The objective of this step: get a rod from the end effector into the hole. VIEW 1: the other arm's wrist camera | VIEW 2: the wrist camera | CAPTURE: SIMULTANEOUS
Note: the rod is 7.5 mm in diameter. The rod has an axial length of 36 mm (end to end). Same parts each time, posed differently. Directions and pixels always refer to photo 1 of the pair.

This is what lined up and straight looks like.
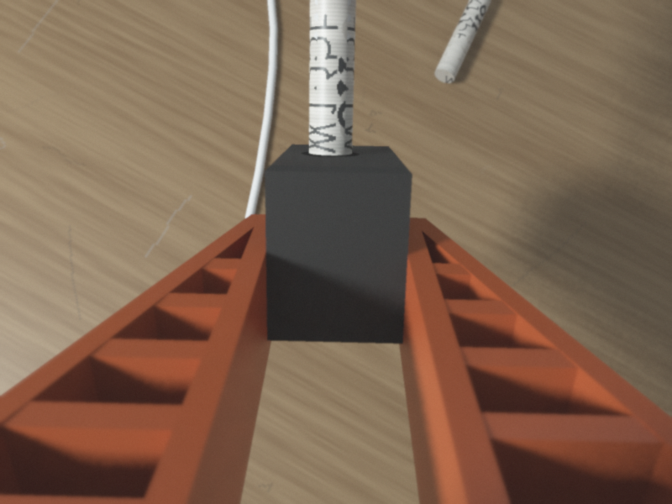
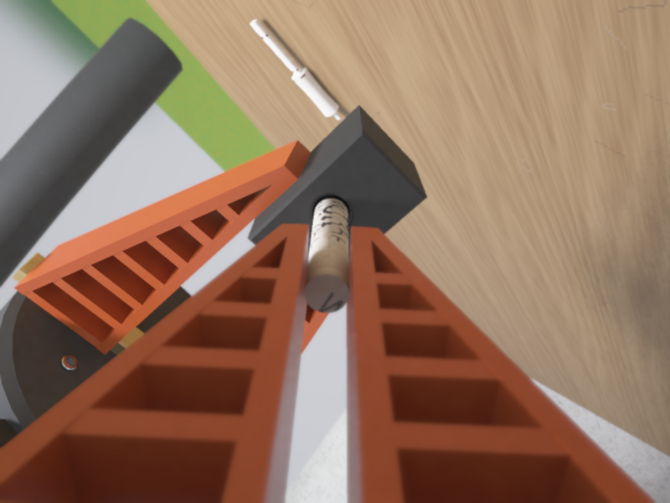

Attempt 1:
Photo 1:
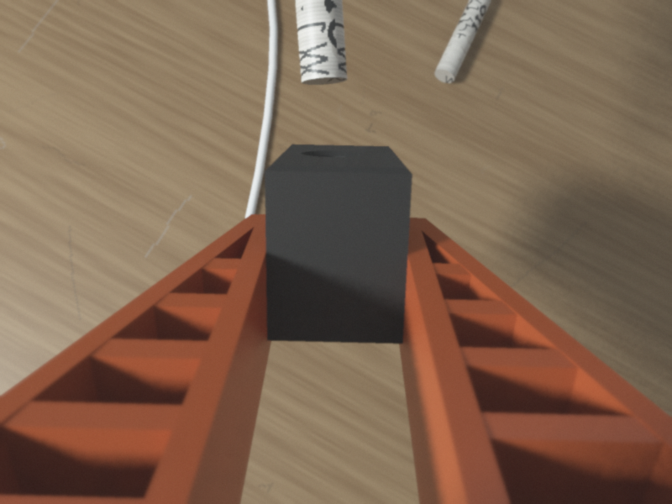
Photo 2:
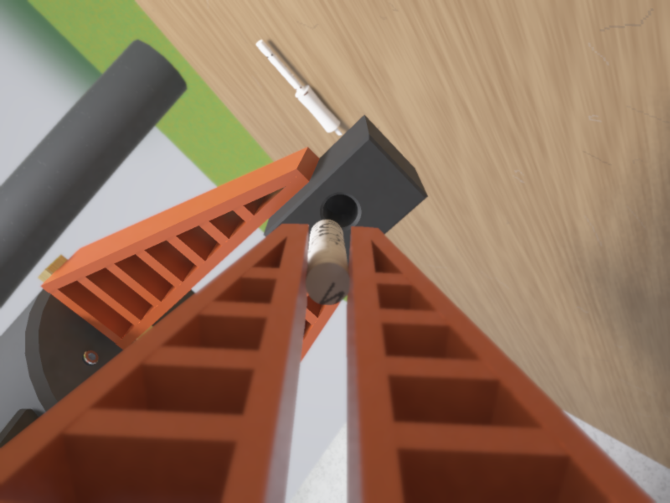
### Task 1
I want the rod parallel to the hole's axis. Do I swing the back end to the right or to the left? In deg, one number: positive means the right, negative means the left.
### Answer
5
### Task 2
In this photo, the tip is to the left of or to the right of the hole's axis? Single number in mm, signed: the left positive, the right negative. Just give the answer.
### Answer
1.2
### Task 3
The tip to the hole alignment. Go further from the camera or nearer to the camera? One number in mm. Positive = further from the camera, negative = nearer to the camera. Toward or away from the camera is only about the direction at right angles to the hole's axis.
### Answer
3.2
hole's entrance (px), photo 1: (330, 153)

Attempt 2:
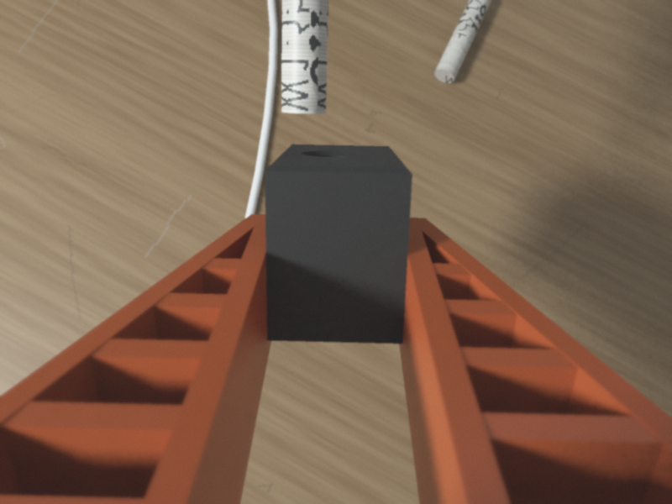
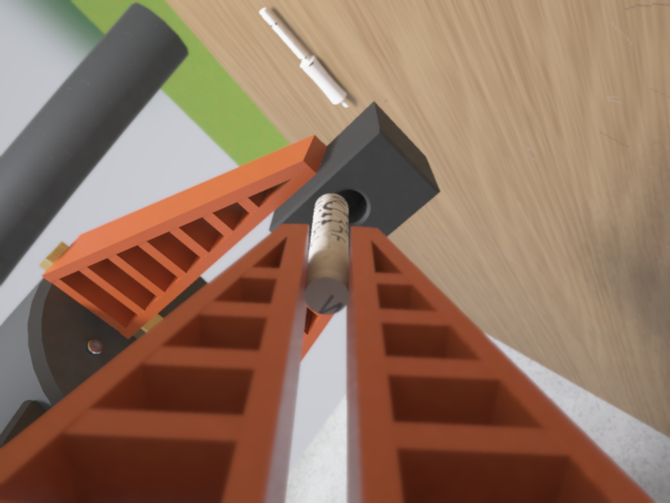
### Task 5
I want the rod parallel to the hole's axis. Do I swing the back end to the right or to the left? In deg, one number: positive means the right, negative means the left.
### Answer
-1
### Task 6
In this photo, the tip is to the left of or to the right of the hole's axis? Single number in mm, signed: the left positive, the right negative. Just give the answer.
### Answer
4.6
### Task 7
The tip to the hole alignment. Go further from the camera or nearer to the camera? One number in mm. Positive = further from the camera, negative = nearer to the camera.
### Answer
0.8
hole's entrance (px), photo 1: (330, 153)

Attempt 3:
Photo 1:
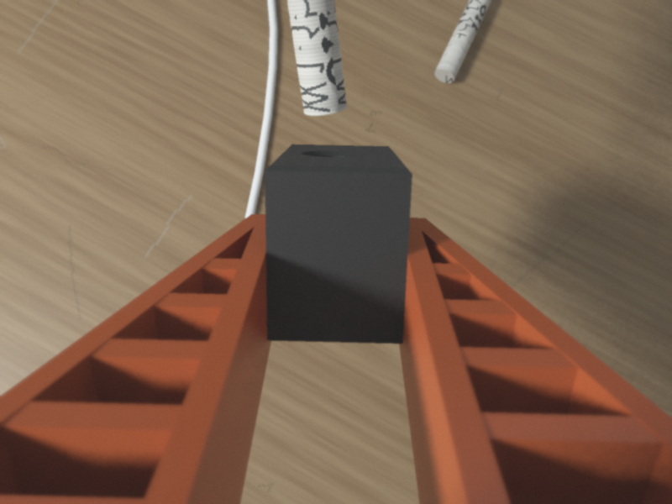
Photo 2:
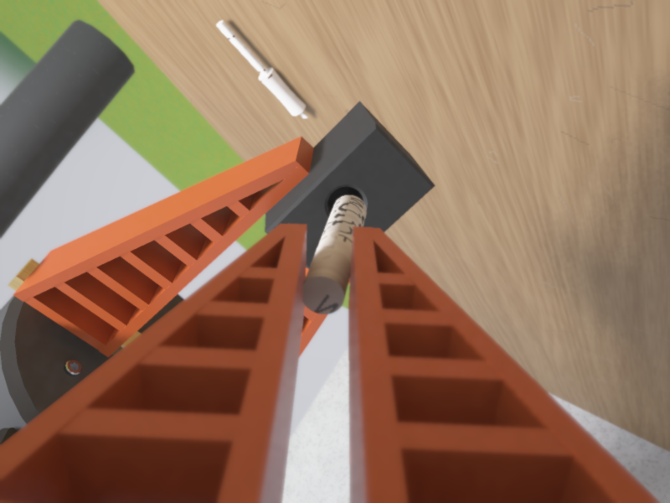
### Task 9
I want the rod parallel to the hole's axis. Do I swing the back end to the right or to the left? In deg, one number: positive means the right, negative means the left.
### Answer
8
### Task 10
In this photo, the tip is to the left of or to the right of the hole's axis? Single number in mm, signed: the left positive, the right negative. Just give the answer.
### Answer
1.0
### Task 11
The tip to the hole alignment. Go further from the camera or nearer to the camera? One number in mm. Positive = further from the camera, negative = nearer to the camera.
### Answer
-1.0
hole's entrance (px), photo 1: (330, 153)

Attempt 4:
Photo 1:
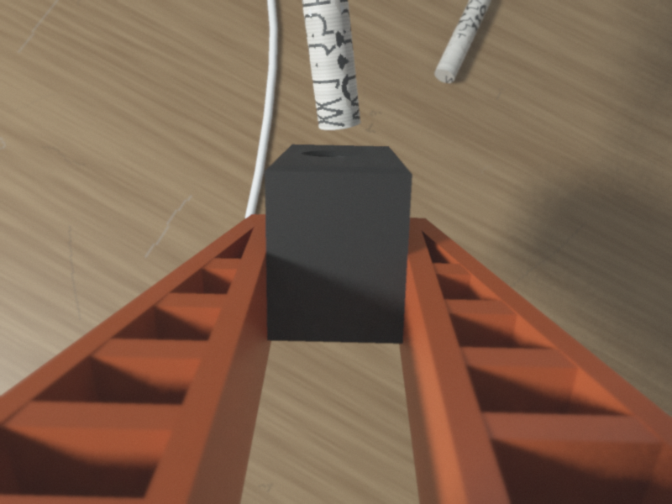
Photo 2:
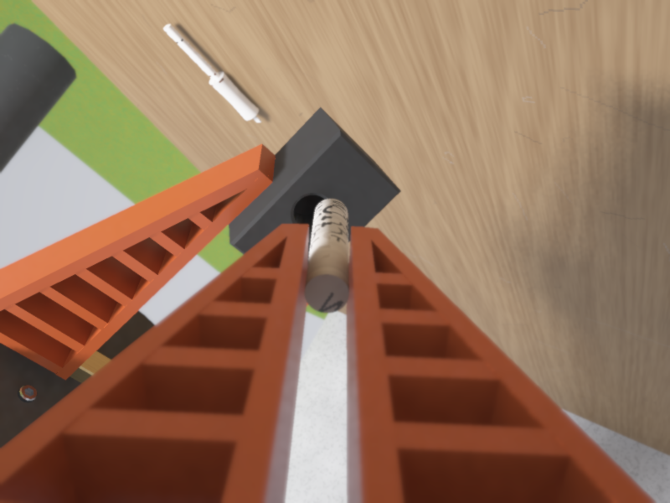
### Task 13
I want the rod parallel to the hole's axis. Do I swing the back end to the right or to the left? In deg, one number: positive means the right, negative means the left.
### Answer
8
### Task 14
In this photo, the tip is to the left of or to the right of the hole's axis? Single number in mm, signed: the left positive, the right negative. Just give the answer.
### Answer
-1.5
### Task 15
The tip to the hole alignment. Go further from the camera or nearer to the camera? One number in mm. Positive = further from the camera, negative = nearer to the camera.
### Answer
-3.5
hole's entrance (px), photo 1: (330, 153)

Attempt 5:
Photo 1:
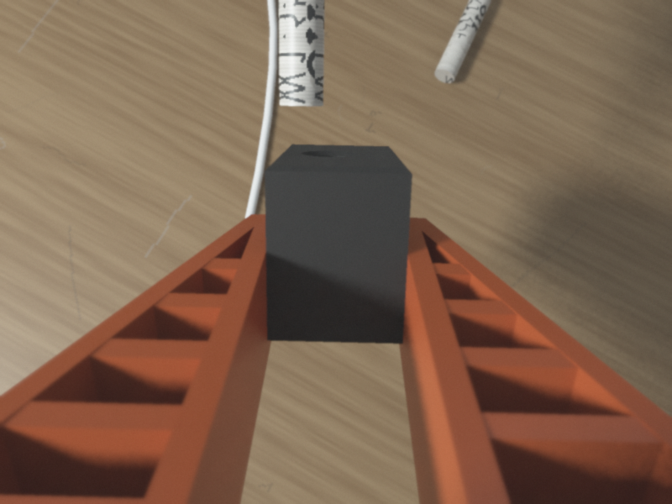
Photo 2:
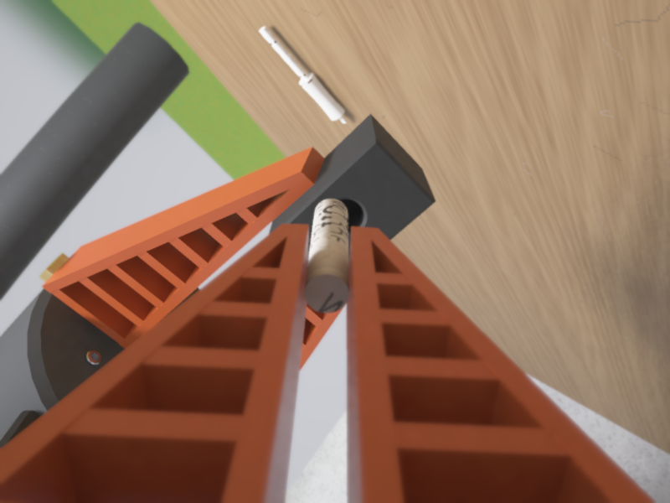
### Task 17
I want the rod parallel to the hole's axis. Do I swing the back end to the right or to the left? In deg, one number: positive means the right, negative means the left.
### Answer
0
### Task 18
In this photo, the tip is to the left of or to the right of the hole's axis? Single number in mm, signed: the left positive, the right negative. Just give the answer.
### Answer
5.1
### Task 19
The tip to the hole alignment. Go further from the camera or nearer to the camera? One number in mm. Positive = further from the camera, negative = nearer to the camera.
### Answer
-0.5
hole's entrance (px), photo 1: (330, 153)
